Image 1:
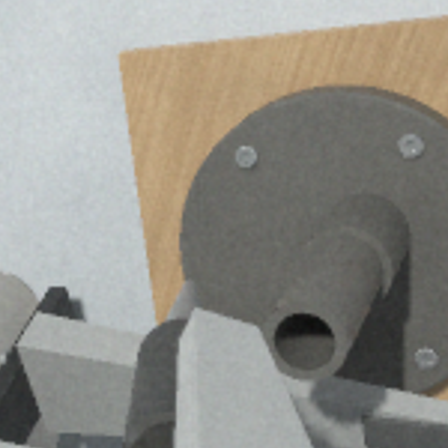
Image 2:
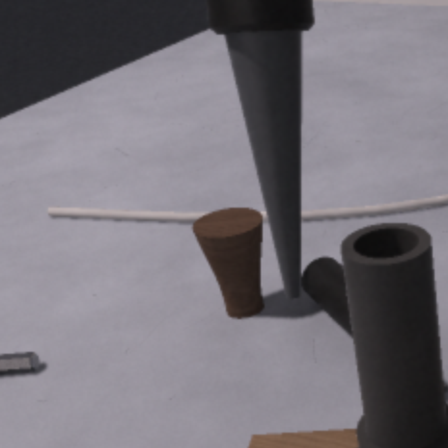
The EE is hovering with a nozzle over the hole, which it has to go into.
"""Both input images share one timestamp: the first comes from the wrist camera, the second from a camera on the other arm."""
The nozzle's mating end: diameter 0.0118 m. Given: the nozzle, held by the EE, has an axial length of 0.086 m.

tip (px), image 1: (189, 285)
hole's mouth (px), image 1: (304, 341)
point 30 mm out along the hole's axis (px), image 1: (269, 402)
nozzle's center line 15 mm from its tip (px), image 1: (187, 308)
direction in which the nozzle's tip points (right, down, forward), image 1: [0.11, -0.33, 0.94]
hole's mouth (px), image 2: (386, 242)
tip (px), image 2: (293, 296)
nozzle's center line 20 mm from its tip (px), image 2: (280, 178)
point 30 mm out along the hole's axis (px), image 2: (369, 92)
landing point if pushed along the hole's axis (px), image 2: (295, 307)
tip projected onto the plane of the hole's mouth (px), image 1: (192, 281)
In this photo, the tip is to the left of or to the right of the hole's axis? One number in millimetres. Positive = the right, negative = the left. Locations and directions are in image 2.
-17
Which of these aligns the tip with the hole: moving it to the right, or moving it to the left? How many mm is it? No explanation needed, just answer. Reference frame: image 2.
17 mm right
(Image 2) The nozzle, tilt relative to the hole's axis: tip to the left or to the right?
left
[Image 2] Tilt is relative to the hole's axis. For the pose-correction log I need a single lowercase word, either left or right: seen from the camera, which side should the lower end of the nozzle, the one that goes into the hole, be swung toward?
right
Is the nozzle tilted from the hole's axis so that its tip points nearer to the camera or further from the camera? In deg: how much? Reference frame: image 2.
15 degrees nearer
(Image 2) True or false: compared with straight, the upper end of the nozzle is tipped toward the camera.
False
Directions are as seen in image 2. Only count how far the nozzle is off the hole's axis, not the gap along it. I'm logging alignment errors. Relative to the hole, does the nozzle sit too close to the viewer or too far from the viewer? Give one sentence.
It sits too close to the viewer.
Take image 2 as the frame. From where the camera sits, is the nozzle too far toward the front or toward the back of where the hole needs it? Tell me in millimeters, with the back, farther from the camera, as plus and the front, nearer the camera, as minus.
-19 mm
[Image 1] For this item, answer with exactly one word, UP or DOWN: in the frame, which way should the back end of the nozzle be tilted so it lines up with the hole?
DOWN
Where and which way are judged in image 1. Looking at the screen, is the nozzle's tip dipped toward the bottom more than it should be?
Yes
